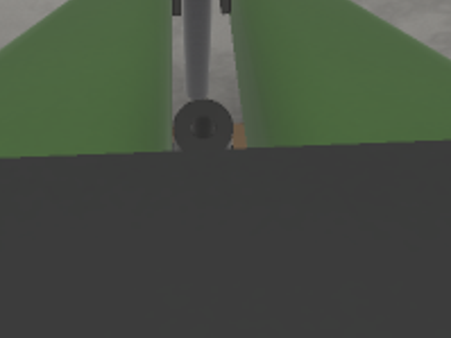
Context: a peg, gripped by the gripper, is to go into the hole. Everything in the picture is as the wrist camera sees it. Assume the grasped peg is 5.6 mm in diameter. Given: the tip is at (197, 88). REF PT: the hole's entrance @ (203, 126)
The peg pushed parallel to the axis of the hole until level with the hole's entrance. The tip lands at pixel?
(196, 132)

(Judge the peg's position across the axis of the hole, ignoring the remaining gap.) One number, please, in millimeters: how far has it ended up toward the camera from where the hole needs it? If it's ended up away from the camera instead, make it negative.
+1.5 mm

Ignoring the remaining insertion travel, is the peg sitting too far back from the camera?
No.

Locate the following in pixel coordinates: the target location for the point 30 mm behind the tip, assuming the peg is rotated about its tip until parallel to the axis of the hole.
(198, 26)

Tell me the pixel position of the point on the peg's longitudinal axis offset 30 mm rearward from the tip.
(197, 26)

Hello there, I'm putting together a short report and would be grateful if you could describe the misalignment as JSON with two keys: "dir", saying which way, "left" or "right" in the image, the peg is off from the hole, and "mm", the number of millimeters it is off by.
{"dir": "left", "mm": 1.7}

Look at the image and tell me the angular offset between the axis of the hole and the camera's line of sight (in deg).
20.7°

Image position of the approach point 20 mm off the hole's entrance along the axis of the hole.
(204, 96)

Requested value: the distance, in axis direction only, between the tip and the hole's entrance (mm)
27.7 mm

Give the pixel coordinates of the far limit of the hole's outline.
(203, 115)

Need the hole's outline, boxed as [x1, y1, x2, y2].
[191, 115, 214, 138]
